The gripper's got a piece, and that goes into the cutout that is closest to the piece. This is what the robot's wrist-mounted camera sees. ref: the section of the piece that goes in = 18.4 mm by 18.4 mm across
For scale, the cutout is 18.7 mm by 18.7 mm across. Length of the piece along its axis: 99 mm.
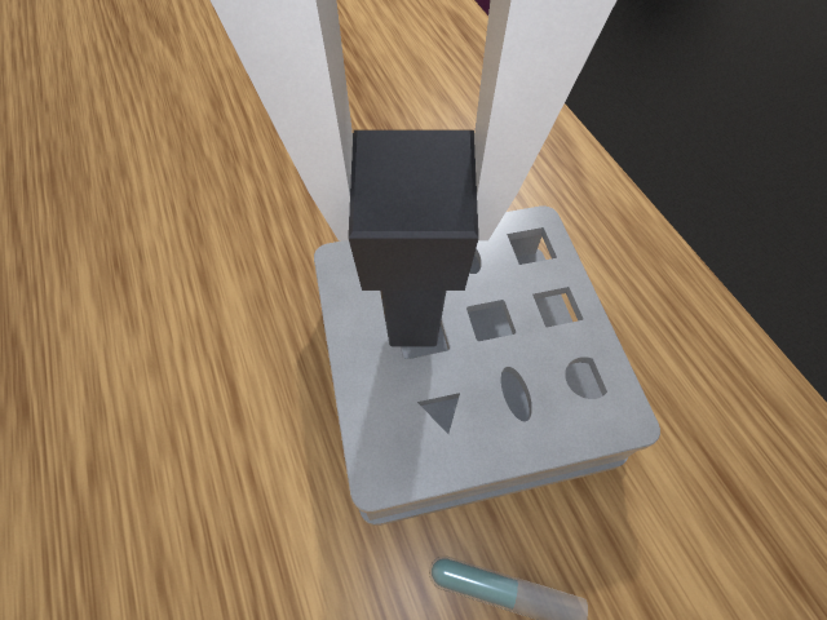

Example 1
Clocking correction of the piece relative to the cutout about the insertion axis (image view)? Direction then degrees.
CCW 13 deg

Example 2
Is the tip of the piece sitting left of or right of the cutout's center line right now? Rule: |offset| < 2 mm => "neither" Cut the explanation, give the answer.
left

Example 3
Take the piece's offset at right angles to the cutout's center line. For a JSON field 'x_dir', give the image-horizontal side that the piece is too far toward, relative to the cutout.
left

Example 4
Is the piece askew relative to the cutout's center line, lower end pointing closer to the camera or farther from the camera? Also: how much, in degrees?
11 degrees farther

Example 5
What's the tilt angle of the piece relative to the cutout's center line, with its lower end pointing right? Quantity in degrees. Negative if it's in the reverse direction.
0

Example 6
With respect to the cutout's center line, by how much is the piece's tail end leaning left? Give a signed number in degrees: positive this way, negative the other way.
0
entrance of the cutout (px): [422, 333]
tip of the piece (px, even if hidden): [413, 324]
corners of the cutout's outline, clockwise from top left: [394, 318], [438, 310], [450, 349], [404, 359]
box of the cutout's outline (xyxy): [394, 310, 450, 359]
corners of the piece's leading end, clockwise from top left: [392, 304], [433, 304], [434, 344], [391, 344]
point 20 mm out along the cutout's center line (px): [422, 309]
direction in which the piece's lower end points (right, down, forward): [0.00, 0.32, 0.95]
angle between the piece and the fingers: 11 degrees
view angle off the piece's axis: 17 degrees
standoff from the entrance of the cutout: 8.7 mm
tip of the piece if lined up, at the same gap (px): [422, 323]
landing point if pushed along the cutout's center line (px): [413, 334]
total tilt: 11 degrees
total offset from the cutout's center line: 3.6 mm
